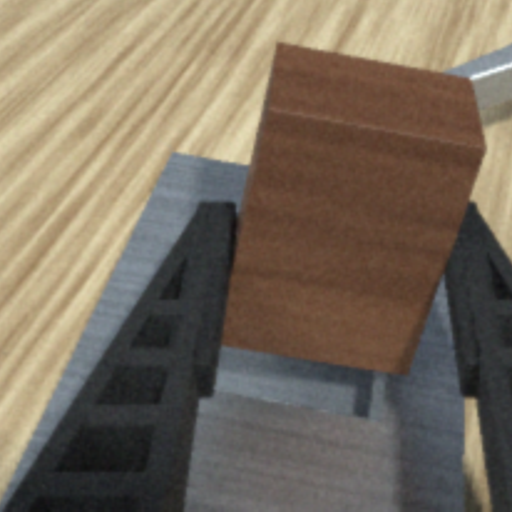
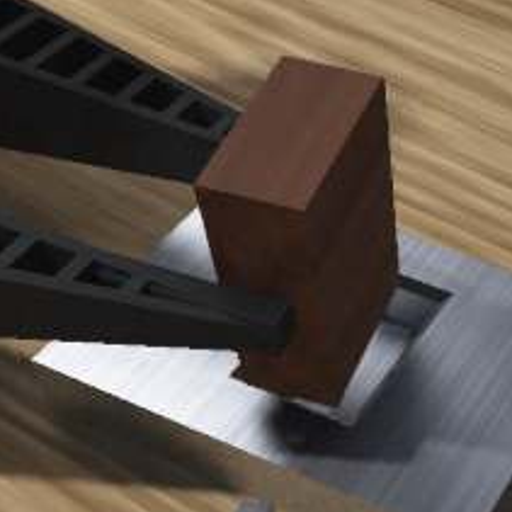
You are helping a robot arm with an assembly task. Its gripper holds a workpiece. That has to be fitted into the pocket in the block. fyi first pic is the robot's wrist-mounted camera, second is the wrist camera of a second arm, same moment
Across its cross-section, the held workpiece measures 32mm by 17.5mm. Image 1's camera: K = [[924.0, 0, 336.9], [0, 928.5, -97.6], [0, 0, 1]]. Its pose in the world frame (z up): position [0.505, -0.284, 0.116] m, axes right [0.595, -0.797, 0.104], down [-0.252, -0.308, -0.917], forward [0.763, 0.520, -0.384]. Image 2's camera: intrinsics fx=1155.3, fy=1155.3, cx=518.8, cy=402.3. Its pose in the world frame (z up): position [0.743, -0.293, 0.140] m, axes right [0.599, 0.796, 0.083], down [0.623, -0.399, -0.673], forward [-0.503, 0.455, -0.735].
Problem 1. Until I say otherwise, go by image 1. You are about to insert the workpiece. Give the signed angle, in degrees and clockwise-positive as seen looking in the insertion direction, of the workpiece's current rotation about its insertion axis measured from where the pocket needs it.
-8°

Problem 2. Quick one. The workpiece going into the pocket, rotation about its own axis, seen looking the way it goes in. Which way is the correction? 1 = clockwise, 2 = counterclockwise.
1

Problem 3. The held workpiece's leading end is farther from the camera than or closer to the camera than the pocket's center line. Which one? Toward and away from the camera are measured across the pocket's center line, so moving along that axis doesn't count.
Closer

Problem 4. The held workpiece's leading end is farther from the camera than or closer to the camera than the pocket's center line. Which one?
Closer

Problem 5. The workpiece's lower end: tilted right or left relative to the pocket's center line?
Left

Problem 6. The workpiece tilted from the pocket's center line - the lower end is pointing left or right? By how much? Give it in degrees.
6° left

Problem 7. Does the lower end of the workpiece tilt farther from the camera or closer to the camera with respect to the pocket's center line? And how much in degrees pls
1° farther
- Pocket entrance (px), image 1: (274,334)
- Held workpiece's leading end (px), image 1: (313,317)
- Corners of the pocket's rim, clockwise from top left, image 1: (190,268), (383,305), (370,410), (153,366)
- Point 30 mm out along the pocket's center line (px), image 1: (288,197)
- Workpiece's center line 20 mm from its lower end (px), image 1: (338,229)
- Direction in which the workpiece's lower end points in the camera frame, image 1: [-0.21, 0.89, 0.40]
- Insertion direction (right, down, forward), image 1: [-0.10, 0.92, 0.38]
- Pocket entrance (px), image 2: (346,333)
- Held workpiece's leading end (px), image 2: (325,331)
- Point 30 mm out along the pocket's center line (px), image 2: (341,208)
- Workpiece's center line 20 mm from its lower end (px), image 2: (313,255)
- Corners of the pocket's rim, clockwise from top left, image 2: (344,260), (440,296), (347,416), (243,373)
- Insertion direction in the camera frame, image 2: [-0.08, 0.67, 0.74]
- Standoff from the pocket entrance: 6.0 mm
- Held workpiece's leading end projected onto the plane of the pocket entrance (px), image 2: (327,353)
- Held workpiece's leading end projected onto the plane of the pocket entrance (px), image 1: (310,342)

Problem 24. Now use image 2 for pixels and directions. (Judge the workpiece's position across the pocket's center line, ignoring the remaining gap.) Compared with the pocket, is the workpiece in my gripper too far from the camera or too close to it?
It's too close to the camera.

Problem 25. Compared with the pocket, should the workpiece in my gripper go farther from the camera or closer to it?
It should go farther from the camera.

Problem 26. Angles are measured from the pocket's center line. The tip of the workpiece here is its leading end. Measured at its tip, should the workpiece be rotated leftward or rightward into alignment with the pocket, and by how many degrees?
Leftward, 4°

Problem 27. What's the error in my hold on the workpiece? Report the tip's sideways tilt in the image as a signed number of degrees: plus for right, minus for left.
4°

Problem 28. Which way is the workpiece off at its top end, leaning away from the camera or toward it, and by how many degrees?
Toward the camera, 5°

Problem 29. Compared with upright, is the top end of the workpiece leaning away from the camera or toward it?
toward
